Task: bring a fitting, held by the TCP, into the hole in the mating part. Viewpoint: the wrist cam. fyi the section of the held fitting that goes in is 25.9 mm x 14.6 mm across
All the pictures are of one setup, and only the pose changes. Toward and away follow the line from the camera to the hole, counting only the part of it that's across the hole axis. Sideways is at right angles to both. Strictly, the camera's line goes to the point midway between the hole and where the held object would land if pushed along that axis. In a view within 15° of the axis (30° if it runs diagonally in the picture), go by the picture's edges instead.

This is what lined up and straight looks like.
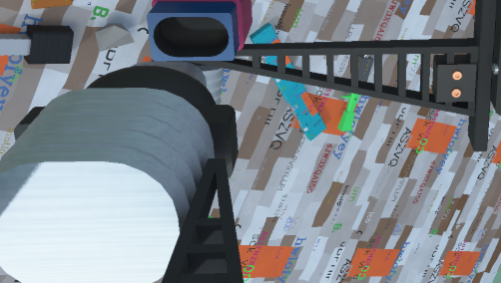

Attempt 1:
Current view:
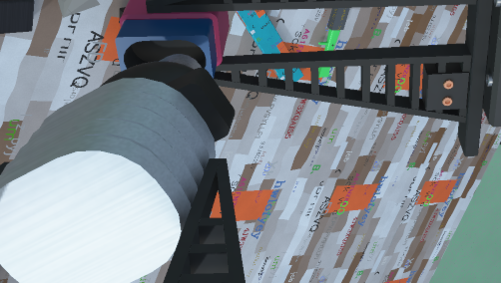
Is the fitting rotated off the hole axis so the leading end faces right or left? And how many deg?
5° right

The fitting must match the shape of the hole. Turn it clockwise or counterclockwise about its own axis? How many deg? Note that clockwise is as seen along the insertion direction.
29° clockwise

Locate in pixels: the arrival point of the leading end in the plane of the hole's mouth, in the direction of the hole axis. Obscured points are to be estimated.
[175, 53]

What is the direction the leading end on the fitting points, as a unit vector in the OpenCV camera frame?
[-0.07, -0.38, 0.92]

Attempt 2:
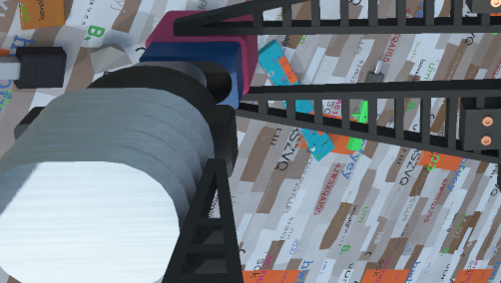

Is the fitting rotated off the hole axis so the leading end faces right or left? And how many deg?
0°

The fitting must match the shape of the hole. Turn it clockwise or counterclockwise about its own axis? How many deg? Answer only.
0°

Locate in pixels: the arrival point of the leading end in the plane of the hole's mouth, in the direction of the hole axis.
[168, 77]

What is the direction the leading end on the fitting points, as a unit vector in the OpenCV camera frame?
[-0.07, -0.38, 0.92]

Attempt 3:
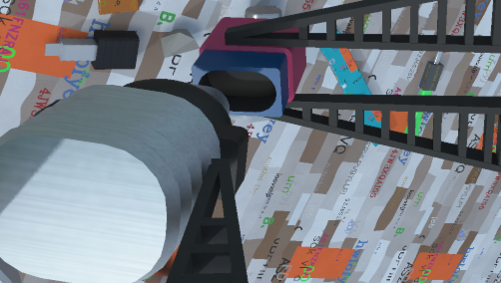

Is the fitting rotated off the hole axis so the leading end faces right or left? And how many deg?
6° right

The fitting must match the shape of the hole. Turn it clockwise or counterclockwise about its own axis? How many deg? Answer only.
6° counterclockwise

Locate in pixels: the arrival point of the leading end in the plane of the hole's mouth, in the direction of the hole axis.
[205, 82]

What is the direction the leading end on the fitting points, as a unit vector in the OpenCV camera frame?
[0.04, -0.23, 0.97]

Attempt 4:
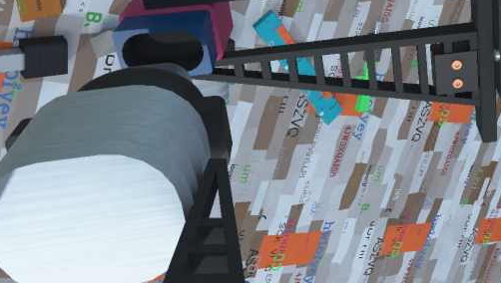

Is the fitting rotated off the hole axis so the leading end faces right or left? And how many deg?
1° left

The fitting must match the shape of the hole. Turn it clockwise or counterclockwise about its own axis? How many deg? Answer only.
1° counterclockwise

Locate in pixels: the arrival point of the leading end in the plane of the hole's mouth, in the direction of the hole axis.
[164, 60]

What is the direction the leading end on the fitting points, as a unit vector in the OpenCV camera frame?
[-0.15, -0.36, 0.92]

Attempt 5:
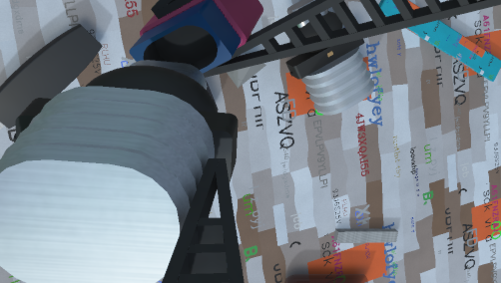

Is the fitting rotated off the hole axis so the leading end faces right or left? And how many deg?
3° left

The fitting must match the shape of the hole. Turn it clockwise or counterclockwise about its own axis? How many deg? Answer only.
37° counterclockwise

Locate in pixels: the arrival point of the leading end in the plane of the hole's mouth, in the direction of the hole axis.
[180, 61]

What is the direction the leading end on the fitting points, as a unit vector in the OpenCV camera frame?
[-0.07, -0.38, 0.92]

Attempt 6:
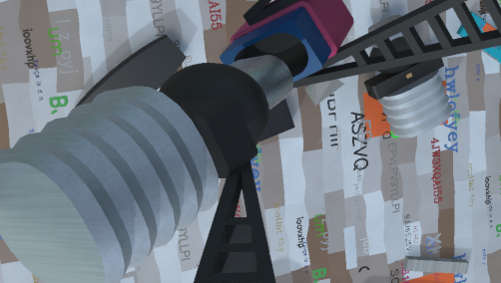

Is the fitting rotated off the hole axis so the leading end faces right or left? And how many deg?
15° right

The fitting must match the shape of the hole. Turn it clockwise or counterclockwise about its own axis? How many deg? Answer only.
8° counterclockwise

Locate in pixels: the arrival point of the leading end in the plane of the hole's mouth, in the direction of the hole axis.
[276, 59]

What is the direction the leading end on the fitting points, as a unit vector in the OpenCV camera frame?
[0.50, -0.41, 0.77]

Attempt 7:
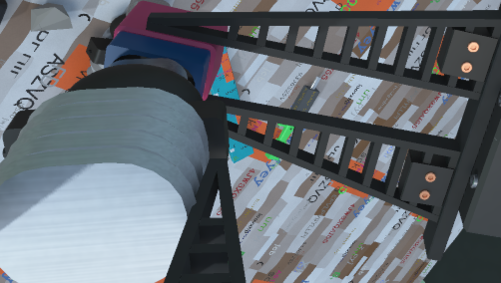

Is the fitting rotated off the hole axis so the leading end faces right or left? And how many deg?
6° left

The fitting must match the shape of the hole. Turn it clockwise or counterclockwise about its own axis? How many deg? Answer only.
14° clockwise

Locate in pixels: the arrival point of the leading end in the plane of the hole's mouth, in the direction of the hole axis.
[147, 76]

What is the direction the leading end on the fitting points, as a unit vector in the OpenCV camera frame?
[-0.17, -0.40, 0.90]
